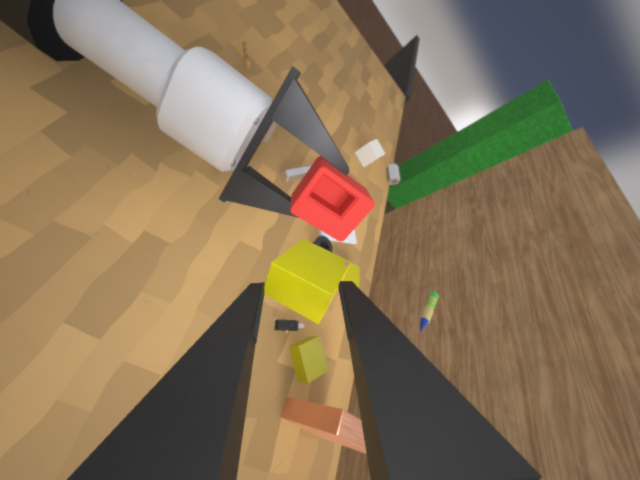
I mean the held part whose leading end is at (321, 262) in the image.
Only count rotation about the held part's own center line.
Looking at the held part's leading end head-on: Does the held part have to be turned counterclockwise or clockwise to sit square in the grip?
Clockwise
